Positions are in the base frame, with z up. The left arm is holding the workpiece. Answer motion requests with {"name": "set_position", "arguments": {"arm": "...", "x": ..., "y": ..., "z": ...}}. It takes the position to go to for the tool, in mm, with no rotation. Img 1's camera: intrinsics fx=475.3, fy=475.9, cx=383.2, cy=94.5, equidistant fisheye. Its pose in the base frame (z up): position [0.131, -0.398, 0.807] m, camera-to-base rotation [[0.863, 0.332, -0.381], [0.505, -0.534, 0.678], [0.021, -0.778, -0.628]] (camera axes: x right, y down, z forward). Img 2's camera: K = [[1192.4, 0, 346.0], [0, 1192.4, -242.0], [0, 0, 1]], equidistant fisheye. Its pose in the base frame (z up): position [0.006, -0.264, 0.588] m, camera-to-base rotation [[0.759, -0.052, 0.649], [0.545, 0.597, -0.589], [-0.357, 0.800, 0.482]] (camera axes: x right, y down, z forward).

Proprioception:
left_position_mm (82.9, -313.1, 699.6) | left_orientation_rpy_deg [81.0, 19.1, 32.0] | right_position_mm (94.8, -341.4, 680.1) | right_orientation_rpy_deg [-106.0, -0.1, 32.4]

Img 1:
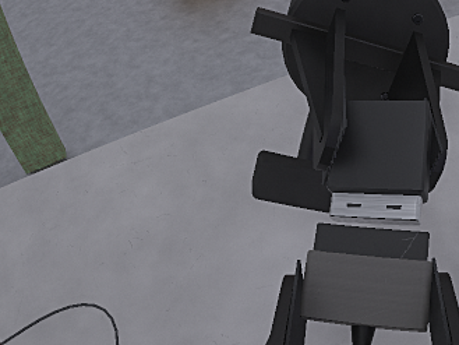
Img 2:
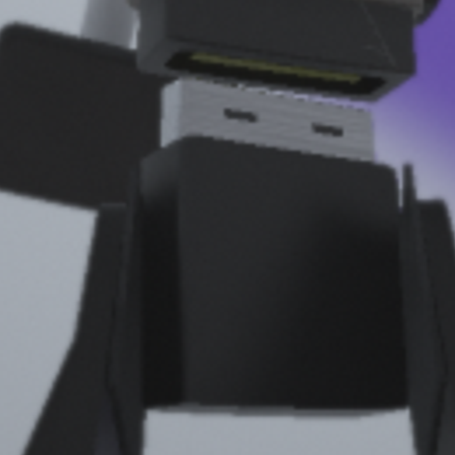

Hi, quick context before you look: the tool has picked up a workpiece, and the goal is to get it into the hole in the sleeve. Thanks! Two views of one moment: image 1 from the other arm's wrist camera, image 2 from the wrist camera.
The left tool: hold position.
{"name": "set_position", "arguments": {"arm": "left", "x": 82.9, "y": -313.1, "z": 699.6}}
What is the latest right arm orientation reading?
[-106.0, -0.1, 32.4]
